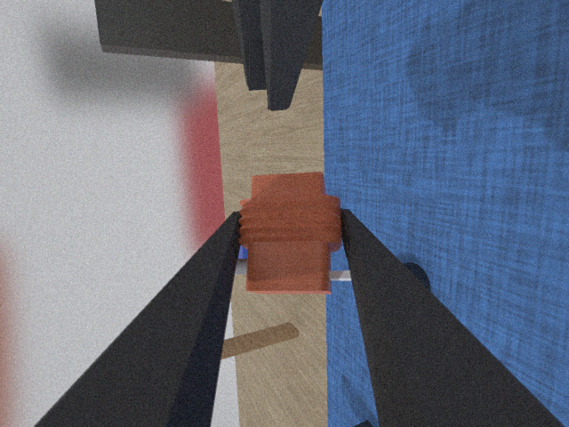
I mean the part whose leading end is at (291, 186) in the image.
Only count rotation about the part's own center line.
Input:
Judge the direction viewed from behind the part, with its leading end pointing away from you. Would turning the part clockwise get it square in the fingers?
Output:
yes

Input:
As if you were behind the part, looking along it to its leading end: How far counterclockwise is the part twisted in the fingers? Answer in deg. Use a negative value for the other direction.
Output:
+9

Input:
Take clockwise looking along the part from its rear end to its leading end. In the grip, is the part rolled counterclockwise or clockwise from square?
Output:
counterclockwise

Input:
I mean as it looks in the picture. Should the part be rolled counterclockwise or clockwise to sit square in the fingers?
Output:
clockwise
